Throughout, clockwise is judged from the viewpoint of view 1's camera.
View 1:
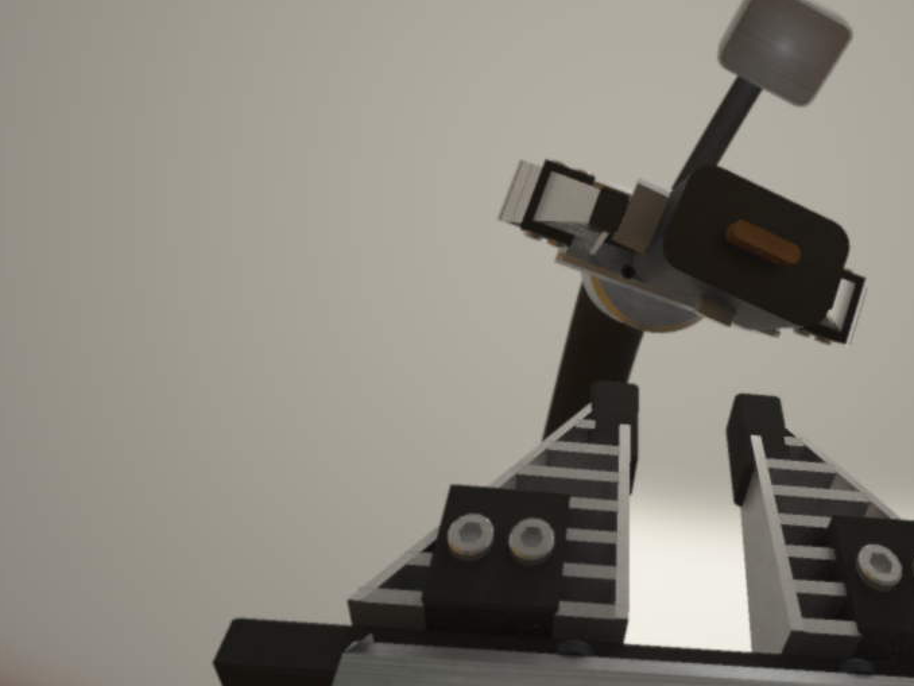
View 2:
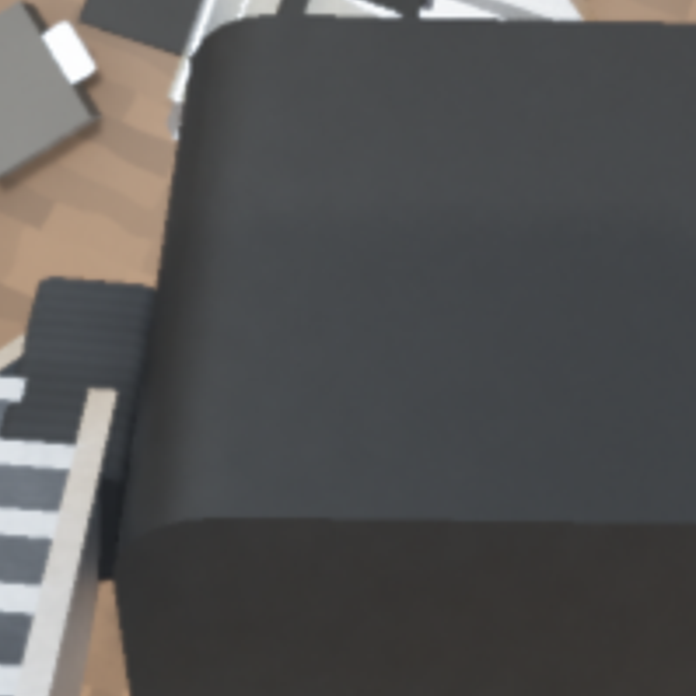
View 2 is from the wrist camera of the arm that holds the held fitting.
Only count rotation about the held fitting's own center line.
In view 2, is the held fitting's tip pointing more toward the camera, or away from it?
away

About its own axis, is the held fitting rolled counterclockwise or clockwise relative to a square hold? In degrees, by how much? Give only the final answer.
clockwise, 5 degrees

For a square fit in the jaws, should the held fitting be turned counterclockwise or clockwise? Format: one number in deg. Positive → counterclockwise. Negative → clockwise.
5
